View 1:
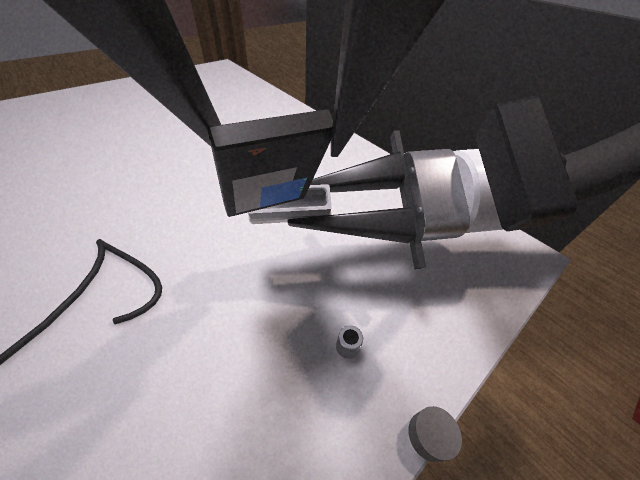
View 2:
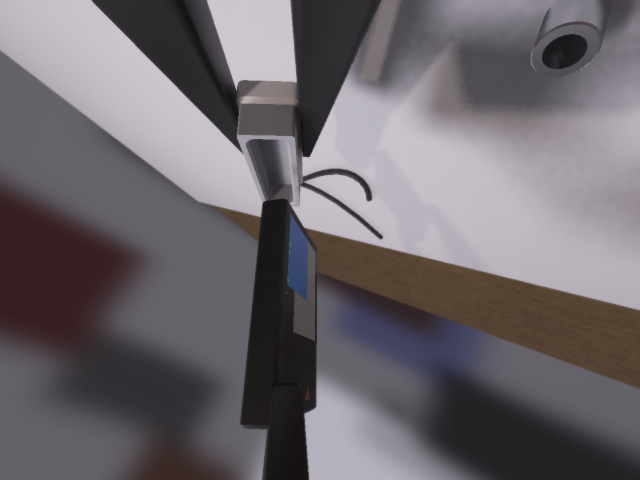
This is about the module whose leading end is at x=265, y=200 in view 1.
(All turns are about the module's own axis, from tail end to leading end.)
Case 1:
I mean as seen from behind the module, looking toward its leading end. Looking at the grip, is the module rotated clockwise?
no

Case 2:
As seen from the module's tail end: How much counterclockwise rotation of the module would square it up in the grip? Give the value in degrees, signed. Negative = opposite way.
-21

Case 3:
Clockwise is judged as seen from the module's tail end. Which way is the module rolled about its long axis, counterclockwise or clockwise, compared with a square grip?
counterclockwise

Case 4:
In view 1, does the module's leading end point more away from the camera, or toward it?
away
